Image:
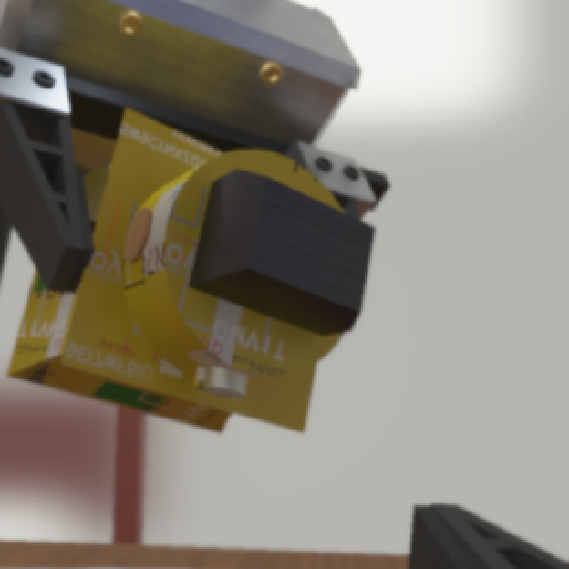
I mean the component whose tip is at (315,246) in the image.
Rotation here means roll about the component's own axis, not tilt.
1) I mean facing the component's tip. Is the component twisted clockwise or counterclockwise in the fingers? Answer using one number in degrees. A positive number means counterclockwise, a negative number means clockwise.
-8

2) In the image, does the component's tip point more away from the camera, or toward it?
toward
